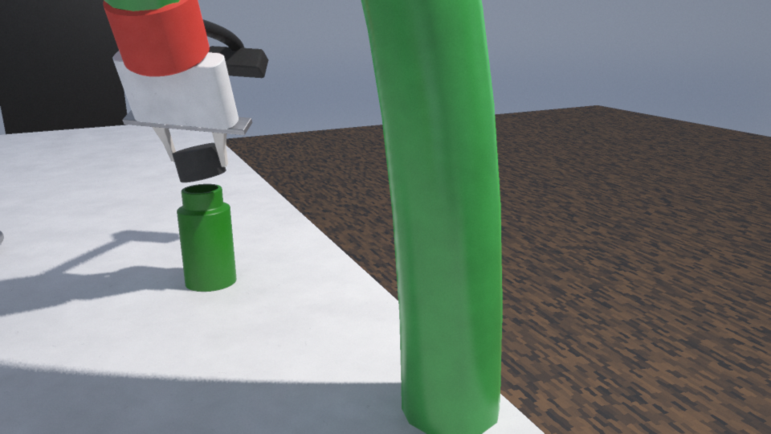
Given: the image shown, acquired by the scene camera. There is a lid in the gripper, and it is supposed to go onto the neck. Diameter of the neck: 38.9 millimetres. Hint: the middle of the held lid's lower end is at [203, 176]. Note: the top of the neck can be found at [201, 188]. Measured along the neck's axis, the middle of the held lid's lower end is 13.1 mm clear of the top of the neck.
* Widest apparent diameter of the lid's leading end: 47 px
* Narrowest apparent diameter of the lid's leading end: 7 px
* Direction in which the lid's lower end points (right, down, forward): [0.20, 0.94, 0.27]
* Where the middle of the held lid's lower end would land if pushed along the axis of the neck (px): [204, 189]
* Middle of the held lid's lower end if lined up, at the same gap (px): [200, 175]
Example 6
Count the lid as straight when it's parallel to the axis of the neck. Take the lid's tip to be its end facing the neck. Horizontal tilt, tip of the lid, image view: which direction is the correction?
Left
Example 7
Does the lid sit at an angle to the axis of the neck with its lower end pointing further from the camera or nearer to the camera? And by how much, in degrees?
5° nearer
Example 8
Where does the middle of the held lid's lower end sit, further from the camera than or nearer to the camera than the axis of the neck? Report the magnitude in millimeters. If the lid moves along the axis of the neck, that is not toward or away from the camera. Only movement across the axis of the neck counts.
Can't tell exactly from this view: probably between 12.0 mm nearer and 5.0 mm further. A closer look or another angle would help.
